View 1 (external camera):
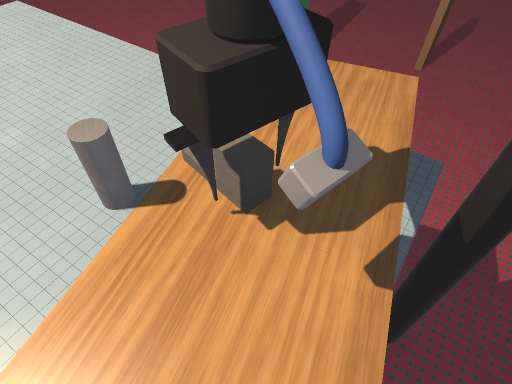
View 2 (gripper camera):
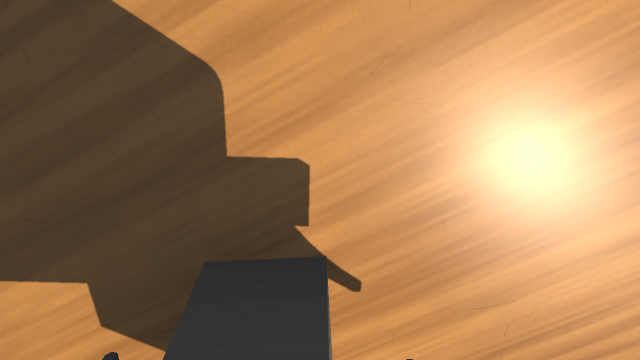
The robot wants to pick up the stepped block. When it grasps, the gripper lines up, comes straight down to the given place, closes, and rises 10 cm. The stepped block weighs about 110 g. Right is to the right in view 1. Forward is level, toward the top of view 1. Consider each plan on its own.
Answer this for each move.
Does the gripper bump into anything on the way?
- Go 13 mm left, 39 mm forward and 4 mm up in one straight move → No.
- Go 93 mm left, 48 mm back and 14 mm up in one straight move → Yes.
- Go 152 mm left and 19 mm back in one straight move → Yes.
